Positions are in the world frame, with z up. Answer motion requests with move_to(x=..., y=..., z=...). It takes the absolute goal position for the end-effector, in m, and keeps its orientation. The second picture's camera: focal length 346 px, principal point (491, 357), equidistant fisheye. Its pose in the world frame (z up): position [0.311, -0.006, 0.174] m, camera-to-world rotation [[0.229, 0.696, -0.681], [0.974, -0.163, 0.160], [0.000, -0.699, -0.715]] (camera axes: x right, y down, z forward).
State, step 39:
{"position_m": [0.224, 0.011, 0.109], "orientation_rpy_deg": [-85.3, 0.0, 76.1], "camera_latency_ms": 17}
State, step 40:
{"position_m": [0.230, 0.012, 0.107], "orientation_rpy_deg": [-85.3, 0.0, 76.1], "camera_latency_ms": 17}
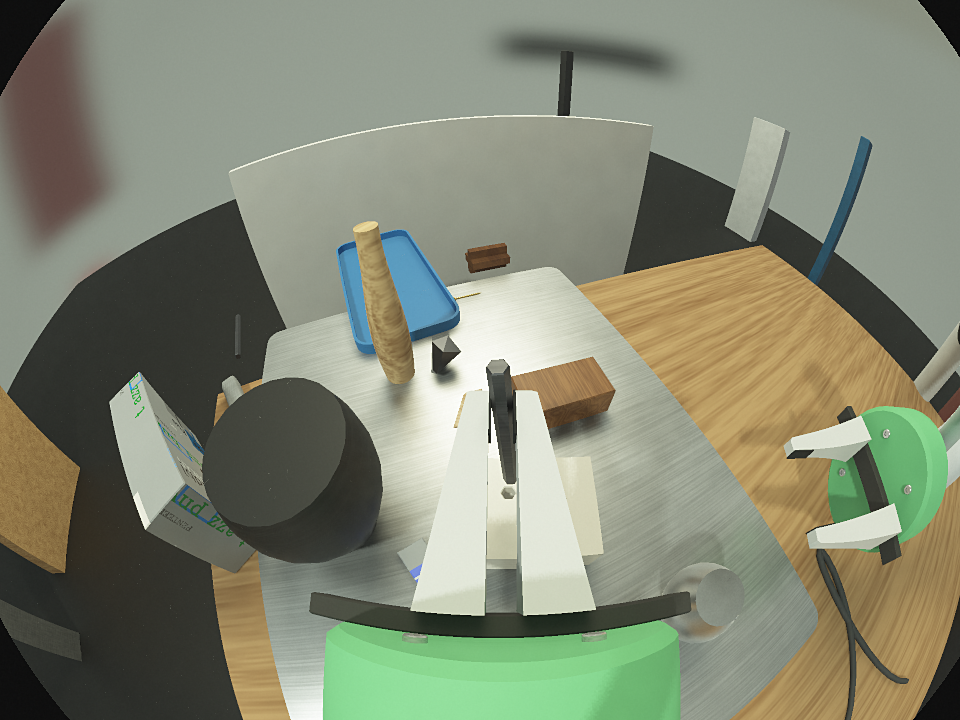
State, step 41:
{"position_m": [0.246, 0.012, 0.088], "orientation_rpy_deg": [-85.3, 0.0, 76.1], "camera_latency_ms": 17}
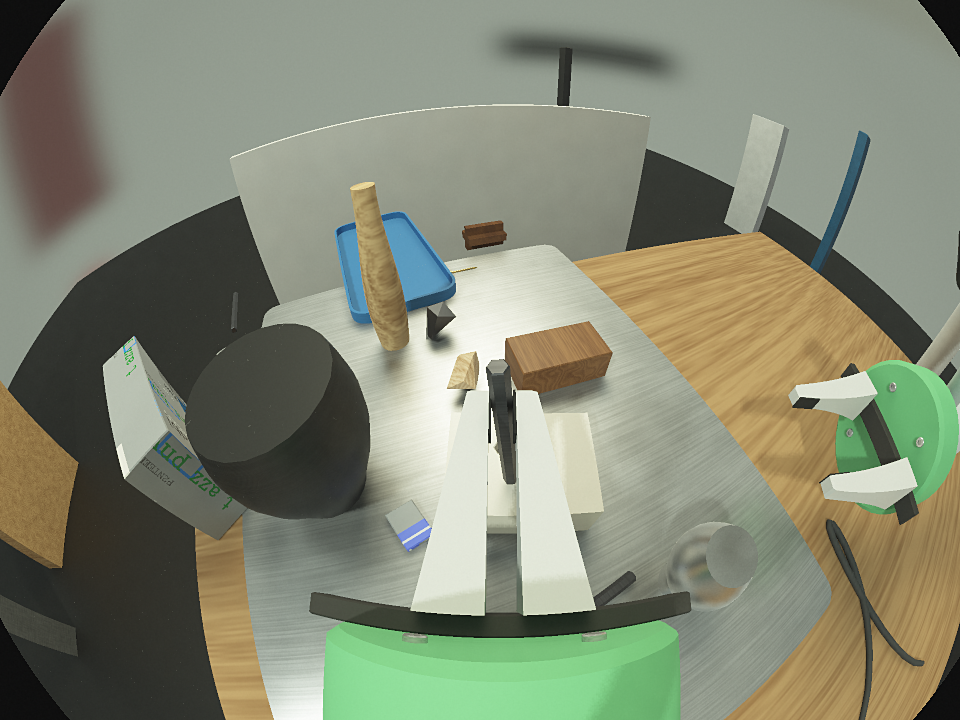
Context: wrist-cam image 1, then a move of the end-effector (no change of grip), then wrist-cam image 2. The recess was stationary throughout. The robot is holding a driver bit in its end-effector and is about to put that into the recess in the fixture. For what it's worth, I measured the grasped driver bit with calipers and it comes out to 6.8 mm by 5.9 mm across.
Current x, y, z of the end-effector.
[0.246, 0.012, 0.088]
